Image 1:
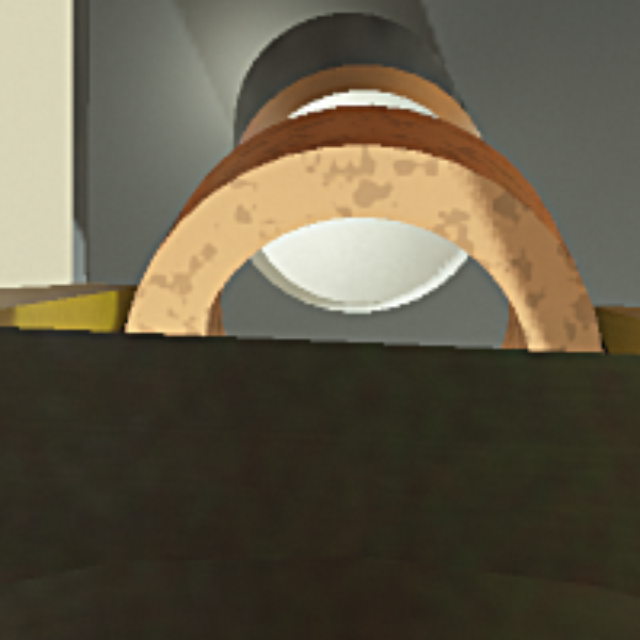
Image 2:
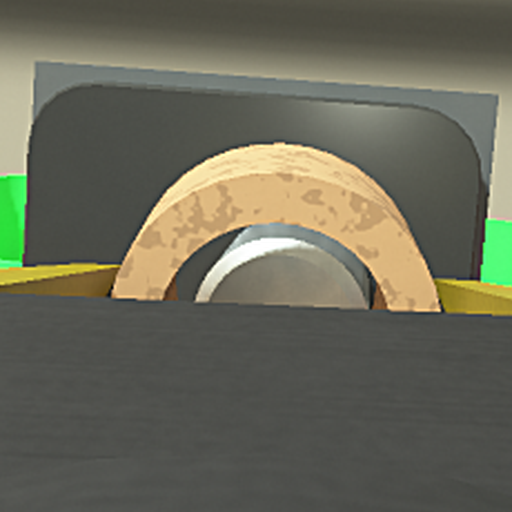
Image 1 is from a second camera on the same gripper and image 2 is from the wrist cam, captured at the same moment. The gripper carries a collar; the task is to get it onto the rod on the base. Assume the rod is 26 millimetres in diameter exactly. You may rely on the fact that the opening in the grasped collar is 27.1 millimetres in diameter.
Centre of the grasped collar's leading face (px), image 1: (364, 306)
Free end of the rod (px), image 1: (362, 199)
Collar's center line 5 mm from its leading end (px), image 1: (364, 325)
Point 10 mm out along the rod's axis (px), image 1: (370, 240)
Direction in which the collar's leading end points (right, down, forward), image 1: [0.02, -0.20, 0.98]
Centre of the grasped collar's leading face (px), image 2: (275, 283)
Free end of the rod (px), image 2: (278, 329)
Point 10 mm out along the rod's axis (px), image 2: (271, 351)
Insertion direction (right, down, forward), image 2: [0.11, -0.09, 0.99]
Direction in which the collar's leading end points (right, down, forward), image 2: [0.02, -0.20, 0.98]
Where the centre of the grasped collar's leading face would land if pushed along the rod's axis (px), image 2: (280, 273)
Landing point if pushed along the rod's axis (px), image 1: (360, 278)

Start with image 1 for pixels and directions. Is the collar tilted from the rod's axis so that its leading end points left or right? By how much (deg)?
4° right

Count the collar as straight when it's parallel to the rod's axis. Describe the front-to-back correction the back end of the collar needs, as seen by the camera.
Leaning away from the camera

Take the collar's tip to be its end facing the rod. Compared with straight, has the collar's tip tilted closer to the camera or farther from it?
Farther from the camera.

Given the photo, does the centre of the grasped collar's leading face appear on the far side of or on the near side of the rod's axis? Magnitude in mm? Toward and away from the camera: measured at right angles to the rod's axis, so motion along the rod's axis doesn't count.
8.1 mm to the far side

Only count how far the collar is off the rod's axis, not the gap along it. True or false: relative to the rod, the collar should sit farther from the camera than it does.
False

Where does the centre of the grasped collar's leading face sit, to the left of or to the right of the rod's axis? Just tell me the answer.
Left

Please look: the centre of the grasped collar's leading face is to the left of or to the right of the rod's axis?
Left

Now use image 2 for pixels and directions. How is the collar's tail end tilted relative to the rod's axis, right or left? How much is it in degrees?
7° right

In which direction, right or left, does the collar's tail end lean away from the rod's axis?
Right

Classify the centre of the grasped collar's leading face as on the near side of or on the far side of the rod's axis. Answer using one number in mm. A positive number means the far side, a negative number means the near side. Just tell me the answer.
-7.9

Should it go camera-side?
No.
